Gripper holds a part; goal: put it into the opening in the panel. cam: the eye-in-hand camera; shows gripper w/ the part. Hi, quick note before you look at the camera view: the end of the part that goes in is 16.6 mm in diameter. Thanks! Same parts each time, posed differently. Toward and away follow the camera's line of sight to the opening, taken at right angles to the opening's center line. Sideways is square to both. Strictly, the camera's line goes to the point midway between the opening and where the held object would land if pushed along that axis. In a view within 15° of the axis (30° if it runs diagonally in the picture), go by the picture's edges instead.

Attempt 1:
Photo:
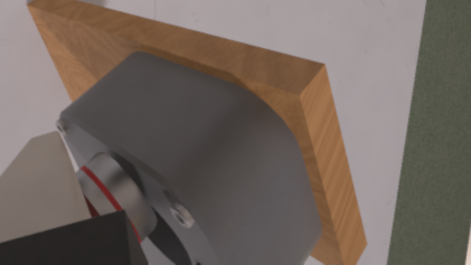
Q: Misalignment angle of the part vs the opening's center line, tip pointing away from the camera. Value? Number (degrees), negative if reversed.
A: -5

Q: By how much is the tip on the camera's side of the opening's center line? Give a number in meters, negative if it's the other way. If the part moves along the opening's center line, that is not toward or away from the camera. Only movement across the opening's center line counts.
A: 0.0108
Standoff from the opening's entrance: 0.0017 m

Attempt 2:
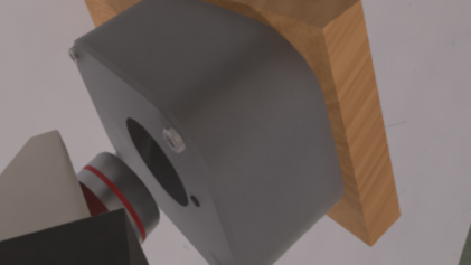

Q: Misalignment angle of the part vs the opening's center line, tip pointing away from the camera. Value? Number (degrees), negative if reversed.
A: 8

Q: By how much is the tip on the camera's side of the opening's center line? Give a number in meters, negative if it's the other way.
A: -0.0029
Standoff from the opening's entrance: 0.0066 m

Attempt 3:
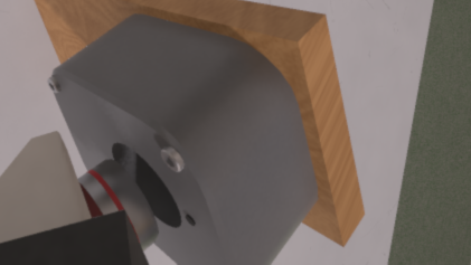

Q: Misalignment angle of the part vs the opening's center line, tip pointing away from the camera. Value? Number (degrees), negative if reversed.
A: -1

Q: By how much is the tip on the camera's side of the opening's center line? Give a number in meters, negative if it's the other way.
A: 0.0000
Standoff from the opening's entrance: 0.0037 m

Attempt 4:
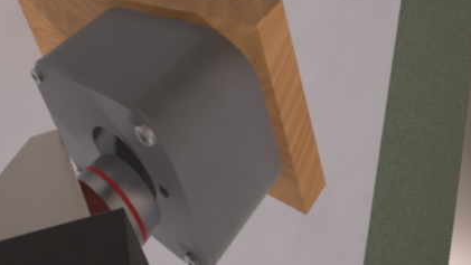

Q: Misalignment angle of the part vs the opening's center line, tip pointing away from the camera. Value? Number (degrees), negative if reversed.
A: 2

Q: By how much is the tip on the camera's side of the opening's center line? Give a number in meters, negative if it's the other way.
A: 0.0041
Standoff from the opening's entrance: 0.0034 m

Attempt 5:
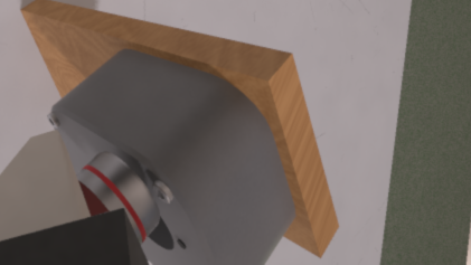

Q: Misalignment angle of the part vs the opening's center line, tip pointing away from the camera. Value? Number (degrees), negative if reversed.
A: 0

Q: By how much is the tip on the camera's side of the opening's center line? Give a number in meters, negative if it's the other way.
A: 0.0141
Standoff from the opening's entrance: 0.0025 m

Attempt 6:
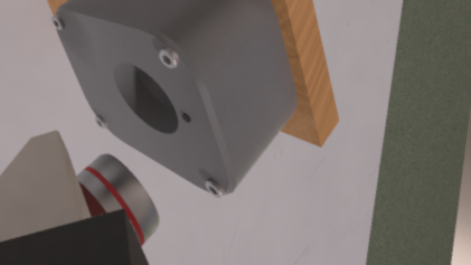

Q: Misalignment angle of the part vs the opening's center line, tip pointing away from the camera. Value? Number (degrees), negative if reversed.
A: -1

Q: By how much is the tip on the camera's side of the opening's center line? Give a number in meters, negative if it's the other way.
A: -0.0006
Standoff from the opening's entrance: 0.0155 m

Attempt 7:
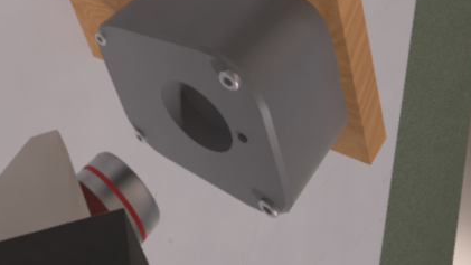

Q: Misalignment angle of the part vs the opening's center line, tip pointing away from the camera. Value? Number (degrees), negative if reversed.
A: 0

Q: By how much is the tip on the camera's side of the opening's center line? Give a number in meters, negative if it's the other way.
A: 0.0000
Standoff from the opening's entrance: 0.0216 m

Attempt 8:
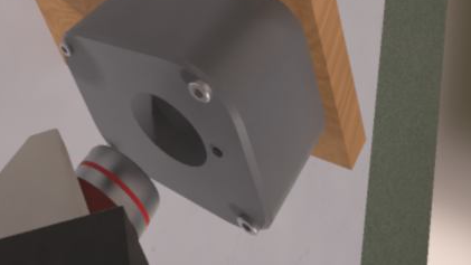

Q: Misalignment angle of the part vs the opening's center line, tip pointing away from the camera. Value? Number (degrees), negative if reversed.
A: 2

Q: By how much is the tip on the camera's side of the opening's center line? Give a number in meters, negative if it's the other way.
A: -0.0045
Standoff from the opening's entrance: 0.0115 m
